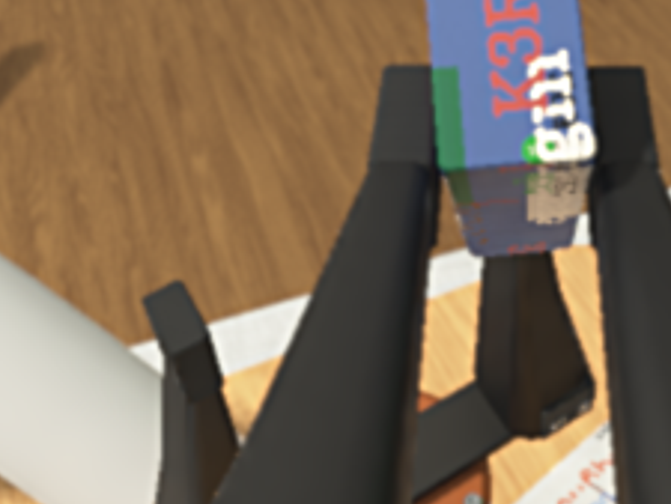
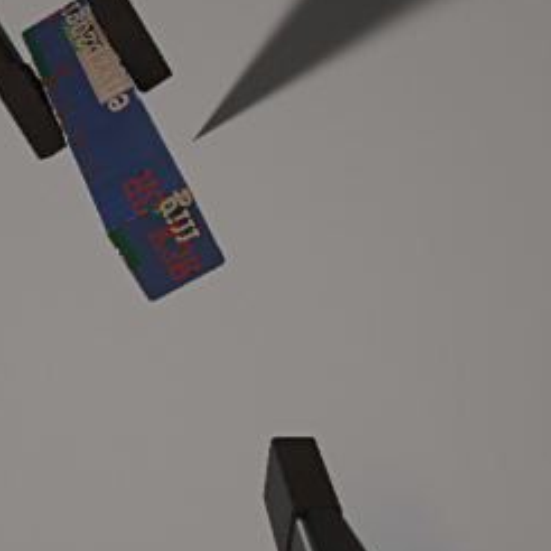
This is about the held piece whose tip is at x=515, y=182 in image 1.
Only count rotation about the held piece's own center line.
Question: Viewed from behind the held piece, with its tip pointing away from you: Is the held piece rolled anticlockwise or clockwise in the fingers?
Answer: anticlockwise

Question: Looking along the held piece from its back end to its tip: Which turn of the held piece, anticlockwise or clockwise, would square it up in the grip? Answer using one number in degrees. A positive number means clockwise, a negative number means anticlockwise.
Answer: +5

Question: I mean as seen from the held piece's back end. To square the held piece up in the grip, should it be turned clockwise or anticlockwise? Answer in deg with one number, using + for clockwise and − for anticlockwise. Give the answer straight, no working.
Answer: +5
